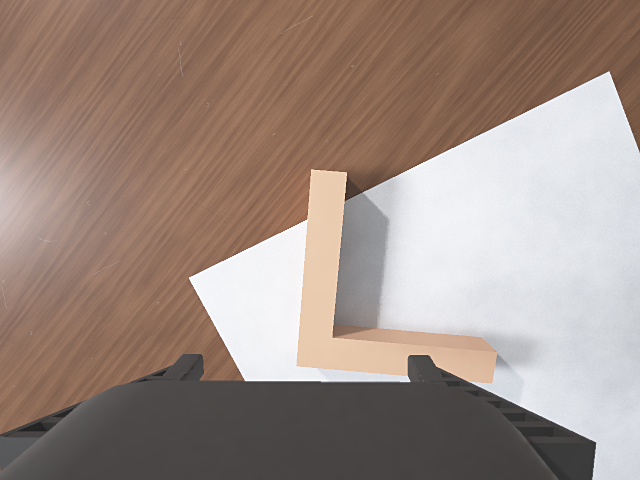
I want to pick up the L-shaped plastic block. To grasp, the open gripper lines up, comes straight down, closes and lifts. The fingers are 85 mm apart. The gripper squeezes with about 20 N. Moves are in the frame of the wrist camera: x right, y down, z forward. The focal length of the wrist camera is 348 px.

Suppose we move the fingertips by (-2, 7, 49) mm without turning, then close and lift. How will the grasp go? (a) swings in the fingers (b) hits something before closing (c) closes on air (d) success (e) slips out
c

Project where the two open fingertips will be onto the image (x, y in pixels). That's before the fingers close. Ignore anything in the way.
(228, 346) and (381, 346)

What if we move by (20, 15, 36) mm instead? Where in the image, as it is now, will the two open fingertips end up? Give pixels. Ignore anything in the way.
(264, 369) and (427, 369)

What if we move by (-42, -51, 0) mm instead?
(103, 241) and (305, 241)

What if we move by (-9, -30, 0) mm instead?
(181, 293) and (384, 293)

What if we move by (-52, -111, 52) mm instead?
(142, 138) and (291, 136)
